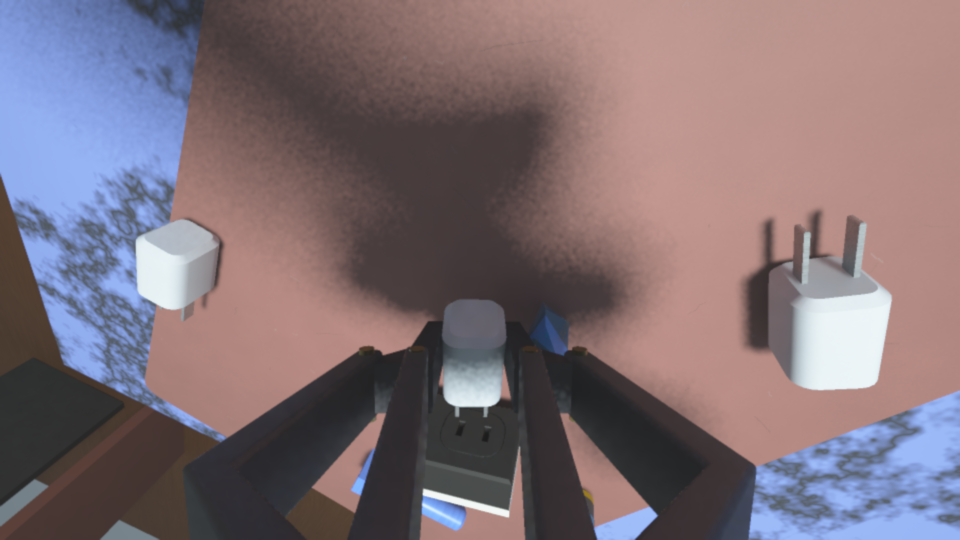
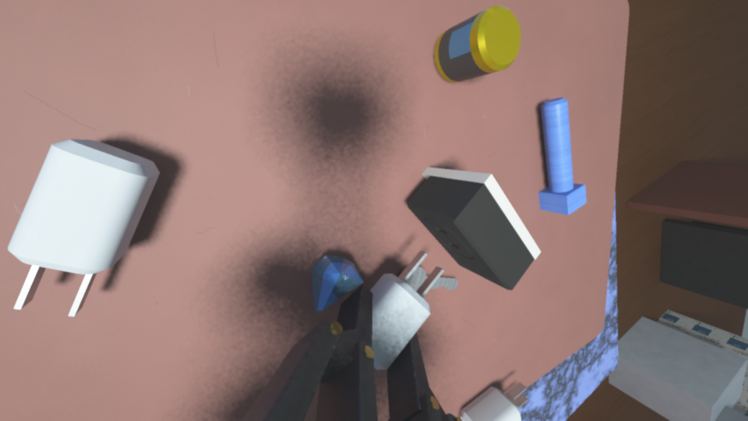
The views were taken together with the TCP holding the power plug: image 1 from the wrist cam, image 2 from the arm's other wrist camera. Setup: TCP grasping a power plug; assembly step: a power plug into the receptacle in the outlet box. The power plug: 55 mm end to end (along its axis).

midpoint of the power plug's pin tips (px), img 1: (471, 411)
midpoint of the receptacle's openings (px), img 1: (473, 431)
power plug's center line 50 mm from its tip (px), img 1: (474, 328)
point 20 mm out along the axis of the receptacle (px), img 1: (473, 402)
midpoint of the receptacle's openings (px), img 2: (448, 238)
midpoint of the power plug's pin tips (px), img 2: (432, 260)
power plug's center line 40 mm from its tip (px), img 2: (381, 323)
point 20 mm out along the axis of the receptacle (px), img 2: (424, 269)
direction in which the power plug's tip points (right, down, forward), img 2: [0.66, -0.73, 0.18]
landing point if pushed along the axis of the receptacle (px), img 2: (448, 239)
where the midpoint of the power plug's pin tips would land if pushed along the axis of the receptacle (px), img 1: (471, 430)
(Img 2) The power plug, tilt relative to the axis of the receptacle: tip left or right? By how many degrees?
right, 1 degree
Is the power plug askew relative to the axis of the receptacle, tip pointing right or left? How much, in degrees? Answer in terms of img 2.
right, 1 degree
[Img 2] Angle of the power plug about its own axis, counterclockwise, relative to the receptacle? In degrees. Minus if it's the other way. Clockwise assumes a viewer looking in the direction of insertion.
14
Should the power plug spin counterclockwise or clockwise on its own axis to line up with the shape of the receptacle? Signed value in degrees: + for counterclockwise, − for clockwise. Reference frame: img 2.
-14
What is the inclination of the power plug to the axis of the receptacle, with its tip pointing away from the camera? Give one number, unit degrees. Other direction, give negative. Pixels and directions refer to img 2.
1
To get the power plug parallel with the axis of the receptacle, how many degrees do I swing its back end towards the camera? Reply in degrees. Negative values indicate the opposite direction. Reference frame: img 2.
-1
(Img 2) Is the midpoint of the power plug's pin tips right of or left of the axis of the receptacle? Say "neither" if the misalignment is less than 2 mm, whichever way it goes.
neither
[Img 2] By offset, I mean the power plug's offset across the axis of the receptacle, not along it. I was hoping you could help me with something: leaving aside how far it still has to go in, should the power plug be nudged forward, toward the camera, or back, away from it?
forward
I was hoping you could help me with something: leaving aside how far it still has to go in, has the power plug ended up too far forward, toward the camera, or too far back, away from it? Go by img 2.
back
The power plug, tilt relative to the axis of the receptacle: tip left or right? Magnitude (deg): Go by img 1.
left, 1 degree
